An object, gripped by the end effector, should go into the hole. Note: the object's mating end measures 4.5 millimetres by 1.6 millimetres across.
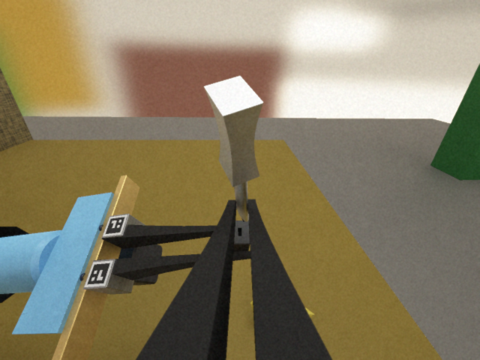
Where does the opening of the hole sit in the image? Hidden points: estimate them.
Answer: (239, 231)

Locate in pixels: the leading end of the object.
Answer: (242, 217)

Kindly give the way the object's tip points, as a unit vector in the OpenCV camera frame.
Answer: [0.05, 0.57, 0.82]

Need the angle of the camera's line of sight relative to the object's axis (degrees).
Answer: 25°

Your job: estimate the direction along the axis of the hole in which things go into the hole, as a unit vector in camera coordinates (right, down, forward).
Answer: [-0.03, 0.58, 0.82]

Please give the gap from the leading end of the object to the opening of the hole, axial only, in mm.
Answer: 19.1 mm

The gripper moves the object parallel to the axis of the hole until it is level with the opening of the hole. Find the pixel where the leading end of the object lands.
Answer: (241, 232)

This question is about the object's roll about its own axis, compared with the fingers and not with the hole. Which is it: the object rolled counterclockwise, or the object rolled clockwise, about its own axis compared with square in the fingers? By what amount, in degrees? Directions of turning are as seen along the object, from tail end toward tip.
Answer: Unclear from this view: probably between 3° counterclockwise and 35° counterclockwise. I'd look again from closer, or from another side.

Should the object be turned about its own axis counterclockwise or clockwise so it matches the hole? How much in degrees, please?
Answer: Unclear from this view: somewhere between 43° clockwise and 10° clockwise. I'd look again from closer, or from another side.
